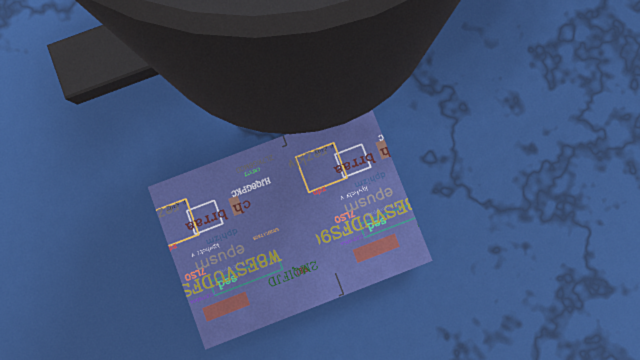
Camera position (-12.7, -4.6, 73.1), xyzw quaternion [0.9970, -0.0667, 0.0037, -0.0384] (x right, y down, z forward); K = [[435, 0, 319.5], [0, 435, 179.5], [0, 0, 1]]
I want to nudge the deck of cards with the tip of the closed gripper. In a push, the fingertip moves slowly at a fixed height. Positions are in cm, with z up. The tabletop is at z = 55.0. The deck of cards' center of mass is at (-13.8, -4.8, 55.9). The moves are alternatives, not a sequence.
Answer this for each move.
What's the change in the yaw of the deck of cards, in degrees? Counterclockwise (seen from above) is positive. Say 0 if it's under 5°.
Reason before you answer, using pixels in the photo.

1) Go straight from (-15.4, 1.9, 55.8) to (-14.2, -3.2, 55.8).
Center of mass: (290, 223)
Path: (231, 65) to (276, 183)
The line of the push goes through the center of mass.
That leaves almost no lever to turn it.
Answer: 0

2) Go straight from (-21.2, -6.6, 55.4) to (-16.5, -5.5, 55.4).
Center of mass: (290, 223)
Path: (115, 292) to (227, 249)
Looking along the push, its line passes 0.1 cm right of the center of mass.
That leaves almost no lever to turn it.
Answer: 0

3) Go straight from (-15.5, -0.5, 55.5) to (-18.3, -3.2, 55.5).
Center of mass: (290, 223)
Path: (238, 125) to (175, 197)
Looking along the push, its line passes 4.3 cm right of the center of mass.
Pushing on the right turns it counterclockwise.
Answer: 14

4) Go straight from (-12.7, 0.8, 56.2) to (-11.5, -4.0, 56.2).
Center of mass: (290, 223)
Path: (301, 79) to (345, 194)
Looking along the push, its line passes 2.4 cm left of the center of mass.
Pushing on the left turns it clockwise.
Answer: -26

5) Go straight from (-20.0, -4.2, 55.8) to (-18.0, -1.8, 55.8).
Center of mass: (290, 223)
Path: (134, 229) to (176, 161)
Looking along the push, its line passes 5.2 cm left of the center of mass.
Pushing on the left turns it clockwise.
Answer: -21
